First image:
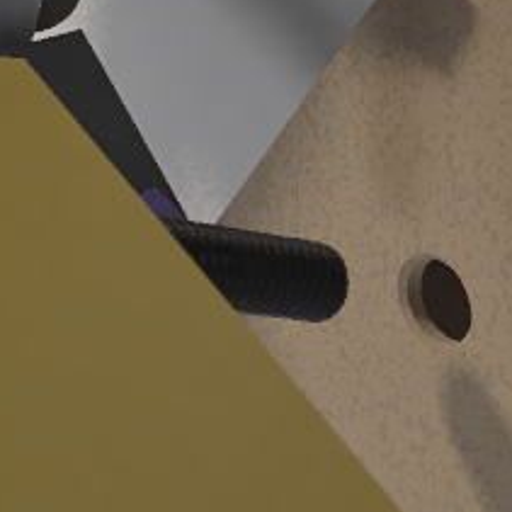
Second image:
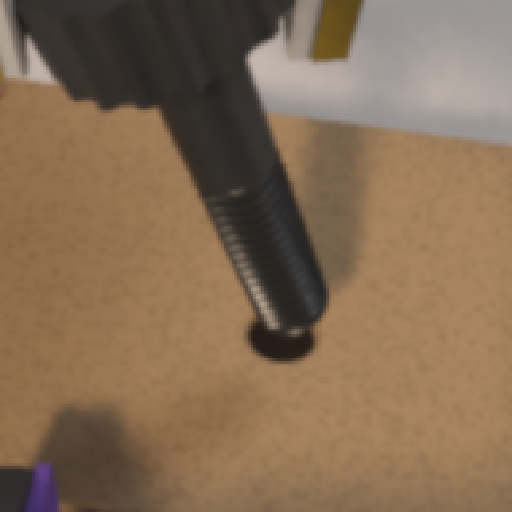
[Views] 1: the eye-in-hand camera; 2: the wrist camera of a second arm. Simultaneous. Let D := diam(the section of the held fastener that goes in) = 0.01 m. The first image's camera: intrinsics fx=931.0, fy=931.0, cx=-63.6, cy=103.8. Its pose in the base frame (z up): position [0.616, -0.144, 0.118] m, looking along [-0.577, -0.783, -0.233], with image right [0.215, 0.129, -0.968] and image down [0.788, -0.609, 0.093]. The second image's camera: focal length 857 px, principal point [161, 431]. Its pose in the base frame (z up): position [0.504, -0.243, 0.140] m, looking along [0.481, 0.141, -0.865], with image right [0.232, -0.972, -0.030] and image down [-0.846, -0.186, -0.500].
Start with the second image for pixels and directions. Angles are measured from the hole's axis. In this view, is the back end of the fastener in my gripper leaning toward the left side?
Yes

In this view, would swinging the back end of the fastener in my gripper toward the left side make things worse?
Yes

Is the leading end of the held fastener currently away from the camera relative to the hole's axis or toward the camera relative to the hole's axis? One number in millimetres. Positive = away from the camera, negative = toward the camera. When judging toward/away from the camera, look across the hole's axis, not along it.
-5.2

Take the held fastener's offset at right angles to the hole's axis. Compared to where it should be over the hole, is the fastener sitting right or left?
right

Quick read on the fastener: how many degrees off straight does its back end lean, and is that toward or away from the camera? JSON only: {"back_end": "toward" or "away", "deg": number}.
{"back_end": "toward", "deg": 5}

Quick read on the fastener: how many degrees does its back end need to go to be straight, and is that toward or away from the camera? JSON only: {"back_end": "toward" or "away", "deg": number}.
{"back_end": "away", "deg": 5}
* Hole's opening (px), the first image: [432, 302]
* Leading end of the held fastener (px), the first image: [317, 282]
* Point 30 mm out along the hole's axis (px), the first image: [209, 339]
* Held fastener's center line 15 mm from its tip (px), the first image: [223, 268]
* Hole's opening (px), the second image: [282, 330]
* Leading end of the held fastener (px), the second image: [293, 305]
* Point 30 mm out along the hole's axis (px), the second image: [305, 177]
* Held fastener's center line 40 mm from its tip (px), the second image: [193, 65]
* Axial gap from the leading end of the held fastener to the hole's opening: 12.6 mm
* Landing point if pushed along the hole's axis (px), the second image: [284, 360]
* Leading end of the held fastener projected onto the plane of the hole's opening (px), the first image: [405, 268]

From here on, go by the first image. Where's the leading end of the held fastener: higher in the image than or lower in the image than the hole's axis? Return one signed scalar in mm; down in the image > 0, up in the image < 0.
-4.5

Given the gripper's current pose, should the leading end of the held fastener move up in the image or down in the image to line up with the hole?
Down
